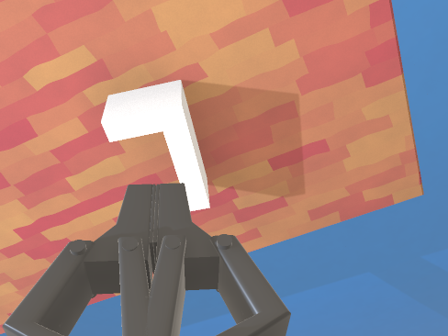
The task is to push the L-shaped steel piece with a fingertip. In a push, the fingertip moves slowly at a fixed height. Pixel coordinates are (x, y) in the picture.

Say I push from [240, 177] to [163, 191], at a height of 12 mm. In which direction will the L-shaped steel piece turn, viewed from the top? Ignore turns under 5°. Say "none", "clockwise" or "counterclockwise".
clockwise
